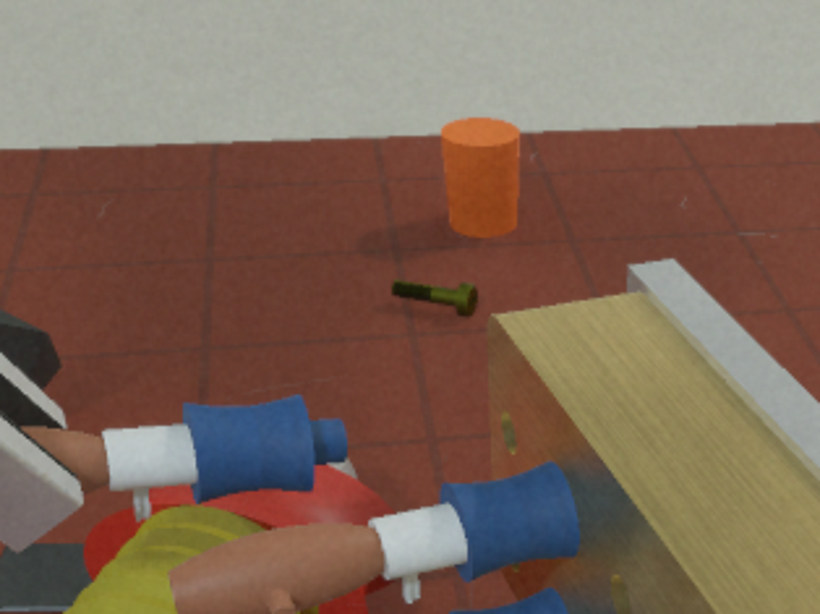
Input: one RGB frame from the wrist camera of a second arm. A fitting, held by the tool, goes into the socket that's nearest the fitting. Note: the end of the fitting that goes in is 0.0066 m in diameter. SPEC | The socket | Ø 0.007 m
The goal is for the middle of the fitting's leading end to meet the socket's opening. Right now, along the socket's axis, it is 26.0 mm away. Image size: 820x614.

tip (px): [342, 440]
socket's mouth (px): [508, 432]
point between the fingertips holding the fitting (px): [40, 477]
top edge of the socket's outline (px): [504, 411]
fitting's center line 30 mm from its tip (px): [126, 459]
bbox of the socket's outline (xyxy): [501, 411, 516, 454]
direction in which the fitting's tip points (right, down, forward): [0.90, -0.12, 0.42]
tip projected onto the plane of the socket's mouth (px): [508, 409]
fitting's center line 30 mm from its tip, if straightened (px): [130, 480]

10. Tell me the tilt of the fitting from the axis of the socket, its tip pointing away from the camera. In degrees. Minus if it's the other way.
2

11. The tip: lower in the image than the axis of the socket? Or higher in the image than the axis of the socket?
higher

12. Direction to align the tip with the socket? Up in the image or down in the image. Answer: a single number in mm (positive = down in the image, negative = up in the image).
3.6

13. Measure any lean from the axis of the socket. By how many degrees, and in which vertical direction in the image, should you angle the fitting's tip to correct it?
6° up

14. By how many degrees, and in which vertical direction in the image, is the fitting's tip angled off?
6° down
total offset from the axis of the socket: 4.6 mm
